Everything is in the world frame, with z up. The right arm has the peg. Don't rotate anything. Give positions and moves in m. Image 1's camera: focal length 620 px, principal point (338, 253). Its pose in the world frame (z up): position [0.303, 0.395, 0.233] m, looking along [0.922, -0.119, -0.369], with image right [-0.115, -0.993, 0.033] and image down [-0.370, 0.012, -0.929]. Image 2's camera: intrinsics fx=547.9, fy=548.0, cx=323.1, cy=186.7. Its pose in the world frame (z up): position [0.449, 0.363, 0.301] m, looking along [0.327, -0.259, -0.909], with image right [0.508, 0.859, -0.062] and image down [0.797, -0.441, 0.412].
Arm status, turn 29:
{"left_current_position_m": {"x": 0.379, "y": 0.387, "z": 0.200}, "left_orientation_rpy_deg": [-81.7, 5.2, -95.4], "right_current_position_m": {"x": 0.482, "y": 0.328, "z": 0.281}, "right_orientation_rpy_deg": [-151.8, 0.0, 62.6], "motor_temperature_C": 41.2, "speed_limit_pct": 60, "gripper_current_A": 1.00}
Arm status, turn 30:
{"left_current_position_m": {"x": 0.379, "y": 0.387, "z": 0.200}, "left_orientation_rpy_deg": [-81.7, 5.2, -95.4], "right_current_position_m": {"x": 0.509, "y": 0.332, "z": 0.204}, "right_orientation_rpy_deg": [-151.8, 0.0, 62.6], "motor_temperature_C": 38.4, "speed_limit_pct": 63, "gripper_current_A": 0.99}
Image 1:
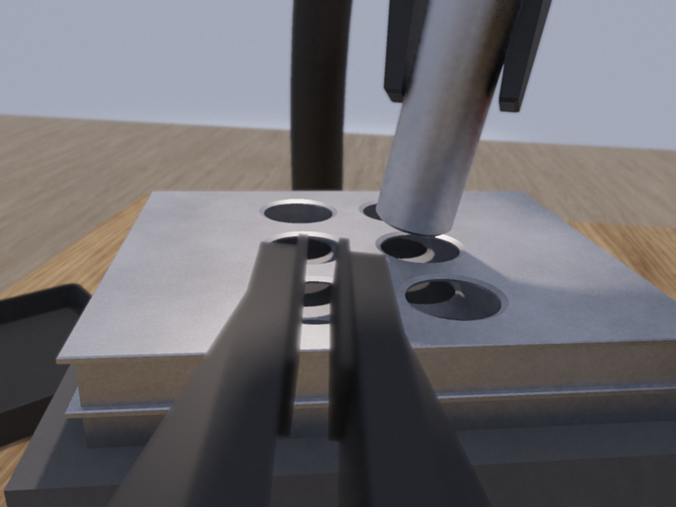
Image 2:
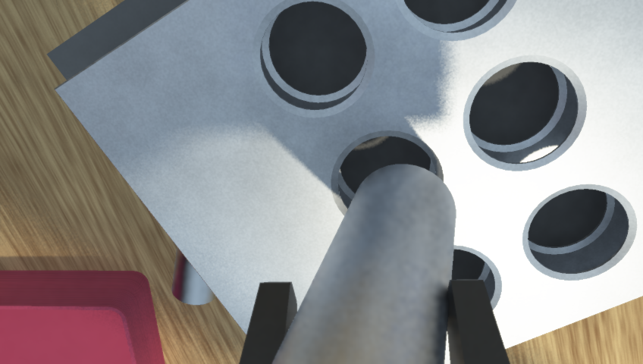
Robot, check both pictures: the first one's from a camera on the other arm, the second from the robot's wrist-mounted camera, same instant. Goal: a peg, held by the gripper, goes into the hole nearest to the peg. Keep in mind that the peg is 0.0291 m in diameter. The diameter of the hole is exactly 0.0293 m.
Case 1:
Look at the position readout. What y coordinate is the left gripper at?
0.387 m
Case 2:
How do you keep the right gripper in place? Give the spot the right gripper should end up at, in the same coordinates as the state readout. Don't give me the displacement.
{"x": 0.509, "y": 0.332, "z": 0.204}
